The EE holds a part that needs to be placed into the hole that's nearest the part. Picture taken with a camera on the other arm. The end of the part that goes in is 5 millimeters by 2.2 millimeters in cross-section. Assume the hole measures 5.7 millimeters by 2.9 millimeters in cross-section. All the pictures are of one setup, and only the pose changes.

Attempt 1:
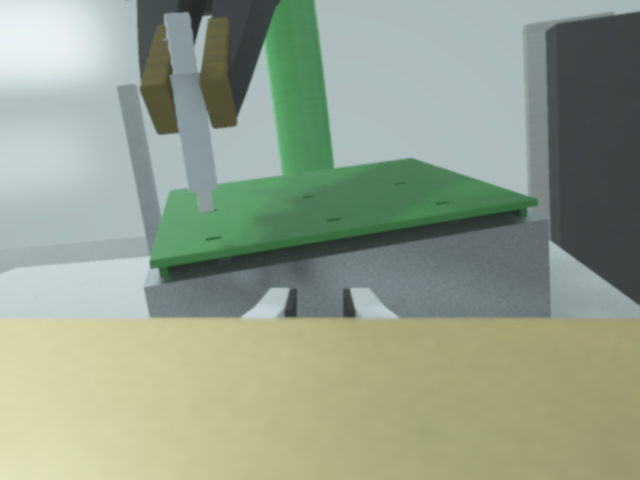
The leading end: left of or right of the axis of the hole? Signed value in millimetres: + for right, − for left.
-0.8
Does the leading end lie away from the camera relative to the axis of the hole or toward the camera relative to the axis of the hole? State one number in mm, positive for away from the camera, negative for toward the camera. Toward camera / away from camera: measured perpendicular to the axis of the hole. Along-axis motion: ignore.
-1.2
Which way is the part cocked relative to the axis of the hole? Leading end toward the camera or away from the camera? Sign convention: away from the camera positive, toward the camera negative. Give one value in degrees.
2
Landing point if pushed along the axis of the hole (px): x=211, y=239

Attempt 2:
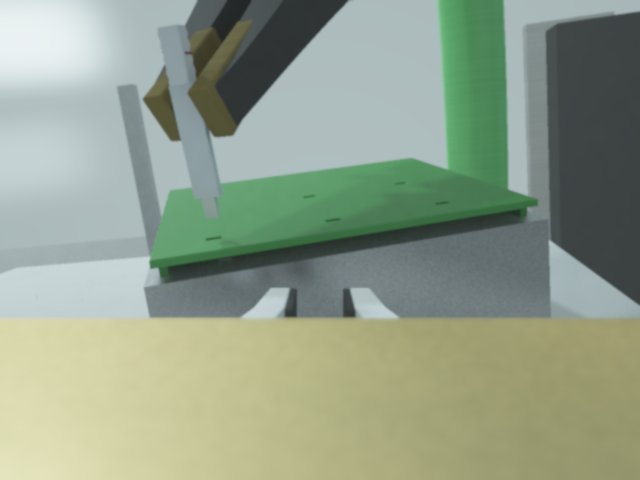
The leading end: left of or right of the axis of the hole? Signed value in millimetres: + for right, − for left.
1.2
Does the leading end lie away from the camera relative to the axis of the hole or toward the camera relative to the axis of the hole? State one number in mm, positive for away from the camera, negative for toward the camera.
0.3
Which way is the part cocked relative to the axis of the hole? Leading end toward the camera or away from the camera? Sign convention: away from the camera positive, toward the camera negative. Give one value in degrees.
0
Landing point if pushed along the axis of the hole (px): x=216, y=237

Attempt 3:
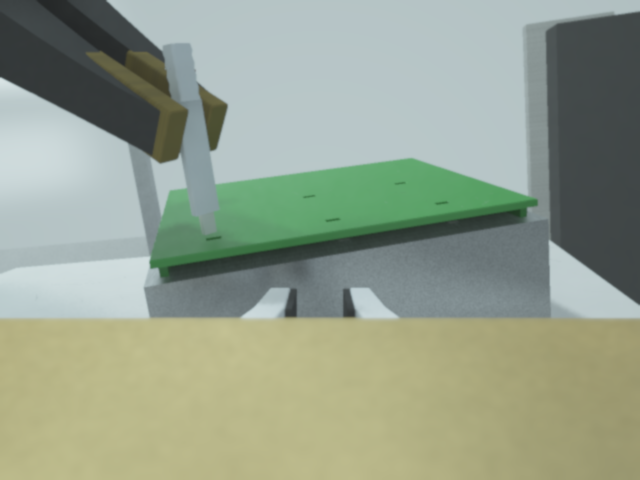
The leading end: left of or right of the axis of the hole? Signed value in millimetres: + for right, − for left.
-1.1
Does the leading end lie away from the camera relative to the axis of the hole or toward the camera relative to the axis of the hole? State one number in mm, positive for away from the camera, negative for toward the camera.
-0.3
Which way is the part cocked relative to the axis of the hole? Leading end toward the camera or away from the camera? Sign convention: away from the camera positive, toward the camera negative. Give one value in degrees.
0
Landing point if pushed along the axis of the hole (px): x=210, y=239

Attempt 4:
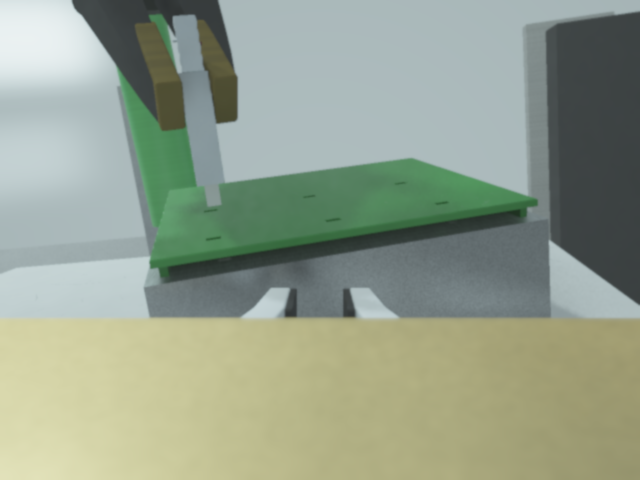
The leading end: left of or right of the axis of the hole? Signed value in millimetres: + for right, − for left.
2.3
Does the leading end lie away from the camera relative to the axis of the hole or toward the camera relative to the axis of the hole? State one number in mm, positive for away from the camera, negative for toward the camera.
3.0
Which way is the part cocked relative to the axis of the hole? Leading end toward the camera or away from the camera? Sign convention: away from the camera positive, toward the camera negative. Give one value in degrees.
-6
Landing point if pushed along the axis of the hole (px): x=219, y=235
